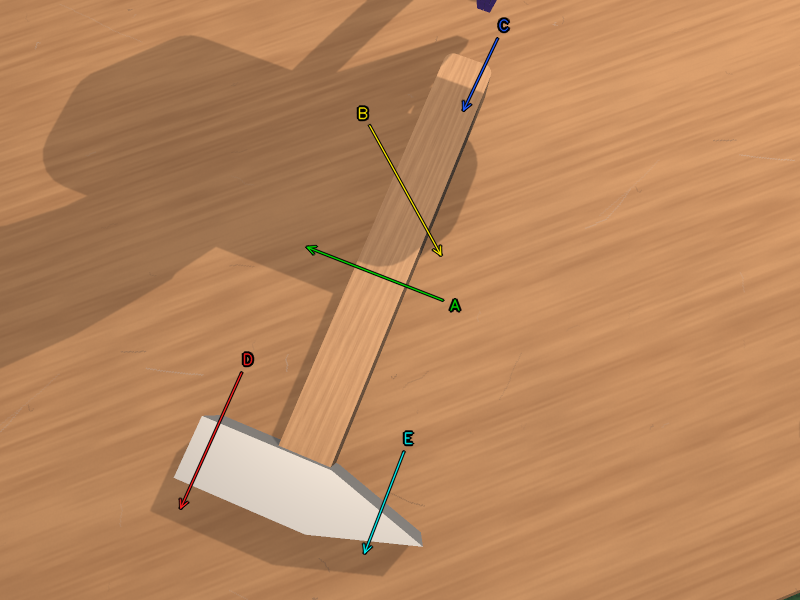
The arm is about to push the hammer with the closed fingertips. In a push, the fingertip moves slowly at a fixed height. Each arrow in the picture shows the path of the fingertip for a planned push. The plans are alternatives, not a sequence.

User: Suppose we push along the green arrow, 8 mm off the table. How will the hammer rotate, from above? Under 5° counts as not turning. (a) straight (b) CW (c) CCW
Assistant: c

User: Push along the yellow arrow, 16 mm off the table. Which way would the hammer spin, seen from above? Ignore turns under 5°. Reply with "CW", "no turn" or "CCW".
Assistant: CW

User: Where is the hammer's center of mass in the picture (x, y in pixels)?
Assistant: (299, 453)

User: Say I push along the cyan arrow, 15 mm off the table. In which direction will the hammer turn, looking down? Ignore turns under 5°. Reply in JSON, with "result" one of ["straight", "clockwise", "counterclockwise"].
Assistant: {"result": "clockwise"}
